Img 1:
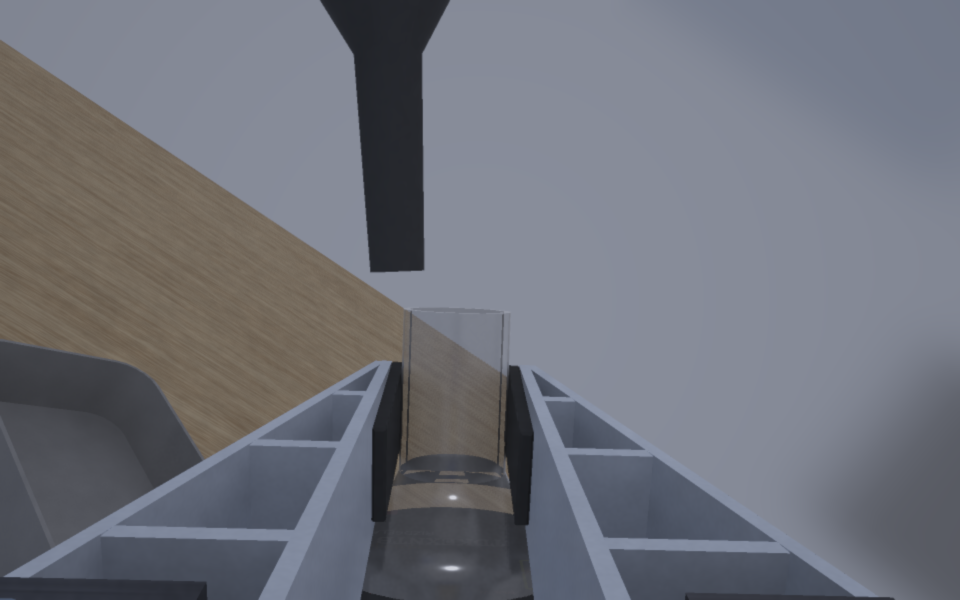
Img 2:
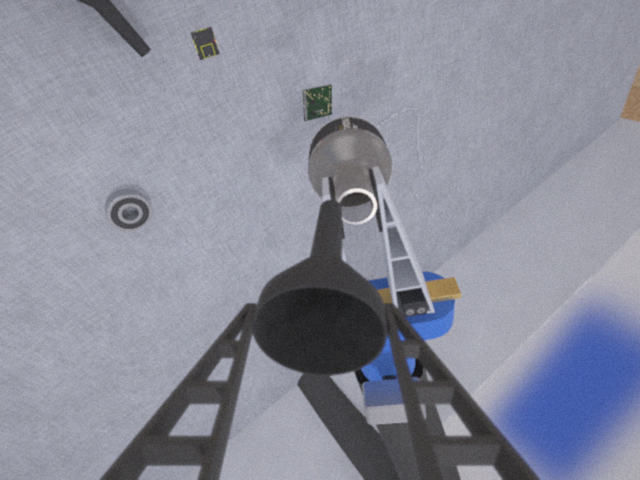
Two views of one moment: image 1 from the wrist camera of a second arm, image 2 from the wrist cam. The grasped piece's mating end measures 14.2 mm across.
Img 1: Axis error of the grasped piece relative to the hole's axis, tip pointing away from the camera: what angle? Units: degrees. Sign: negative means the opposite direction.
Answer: -0.4

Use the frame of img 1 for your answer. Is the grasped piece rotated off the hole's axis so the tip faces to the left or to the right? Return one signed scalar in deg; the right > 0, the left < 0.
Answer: 4.2

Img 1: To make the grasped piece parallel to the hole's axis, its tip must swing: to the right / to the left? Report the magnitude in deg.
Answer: 4.2° left

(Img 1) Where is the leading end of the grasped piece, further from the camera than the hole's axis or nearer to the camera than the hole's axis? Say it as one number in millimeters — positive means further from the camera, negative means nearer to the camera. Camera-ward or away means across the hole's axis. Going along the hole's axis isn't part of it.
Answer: 6.6

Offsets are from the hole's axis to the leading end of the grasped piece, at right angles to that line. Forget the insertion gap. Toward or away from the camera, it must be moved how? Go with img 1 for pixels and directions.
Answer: Toward the camera

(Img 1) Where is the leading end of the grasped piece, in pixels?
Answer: (397, 271)

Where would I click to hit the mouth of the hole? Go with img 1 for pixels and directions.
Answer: (457, 310)

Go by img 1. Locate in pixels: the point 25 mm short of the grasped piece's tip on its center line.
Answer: (392, 152)

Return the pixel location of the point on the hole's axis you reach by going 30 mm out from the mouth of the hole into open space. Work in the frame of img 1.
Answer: (462, 161)

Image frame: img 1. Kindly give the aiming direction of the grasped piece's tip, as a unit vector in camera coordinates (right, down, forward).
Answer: [0.04, 1.00, 0.04]

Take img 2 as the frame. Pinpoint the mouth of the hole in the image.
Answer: (356, 207)

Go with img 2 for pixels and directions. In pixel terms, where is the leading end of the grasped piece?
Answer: (330, 209)

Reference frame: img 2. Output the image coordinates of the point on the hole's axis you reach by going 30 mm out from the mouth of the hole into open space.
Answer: (361, 238)

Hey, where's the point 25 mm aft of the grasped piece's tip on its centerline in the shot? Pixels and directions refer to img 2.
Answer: (328, 236)

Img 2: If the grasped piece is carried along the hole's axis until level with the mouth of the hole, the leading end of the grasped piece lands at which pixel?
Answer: (330, 202)

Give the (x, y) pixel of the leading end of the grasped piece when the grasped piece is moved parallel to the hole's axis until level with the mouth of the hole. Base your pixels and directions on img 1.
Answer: (396, 306)
